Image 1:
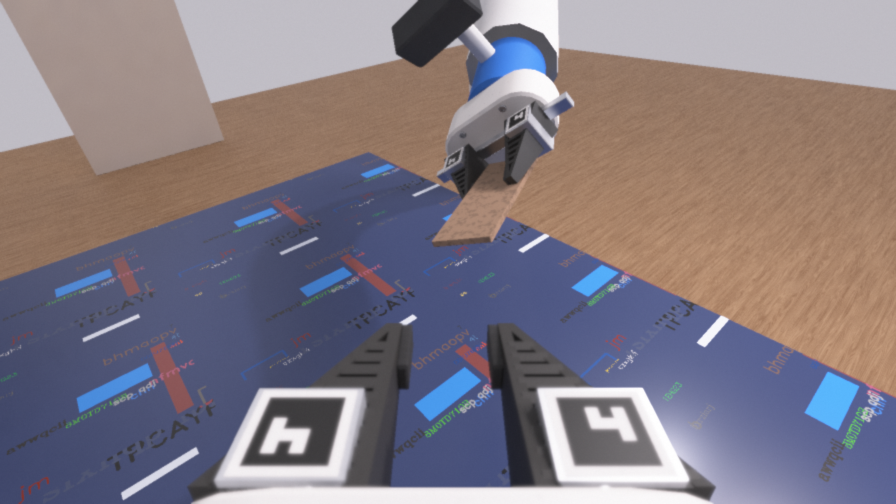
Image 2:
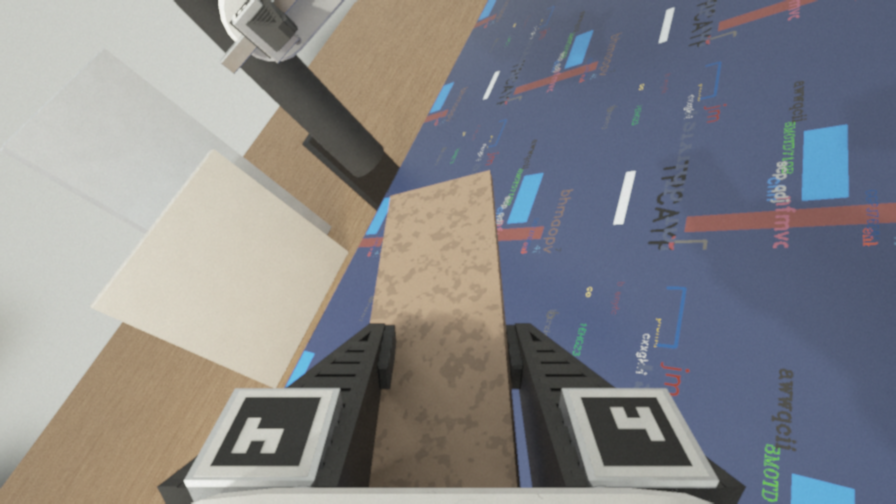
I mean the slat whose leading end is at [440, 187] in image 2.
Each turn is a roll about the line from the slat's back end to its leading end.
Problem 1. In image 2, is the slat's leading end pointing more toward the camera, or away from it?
Away
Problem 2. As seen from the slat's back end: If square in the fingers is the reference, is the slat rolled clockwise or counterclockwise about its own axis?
Counterclockwise
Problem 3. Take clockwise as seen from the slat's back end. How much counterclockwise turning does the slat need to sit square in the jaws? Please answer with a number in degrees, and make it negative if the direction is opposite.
-18
